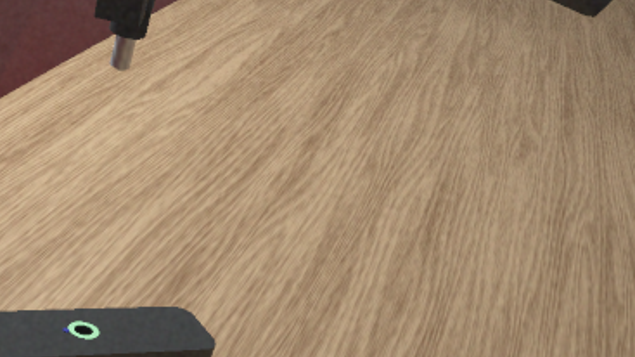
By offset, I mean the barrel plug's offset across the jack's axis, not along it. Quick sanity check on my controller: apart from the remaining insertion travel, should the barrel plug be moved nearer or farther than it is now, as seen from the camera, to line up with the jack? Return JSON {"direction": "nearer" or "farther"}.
{"direction": "nearer"}
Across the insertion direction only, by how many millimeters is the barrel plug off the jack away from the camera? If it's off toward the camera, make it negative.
+4.7 mm
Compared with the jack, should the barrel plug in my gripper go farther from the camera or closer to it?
It should go closer to the camera.
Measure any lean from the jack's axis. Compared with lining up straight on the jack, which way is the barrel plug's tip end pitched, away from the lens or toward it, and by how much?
Away from the lens, 10.5°
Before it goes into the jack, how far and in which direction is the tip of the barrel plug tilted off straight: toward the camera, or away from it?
10.5° away from the camera
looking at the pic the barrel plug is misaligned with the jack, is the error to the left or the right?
to the left
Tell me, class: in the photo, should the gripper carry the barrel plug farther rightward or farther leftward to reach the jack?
It should carry it farther rightward.
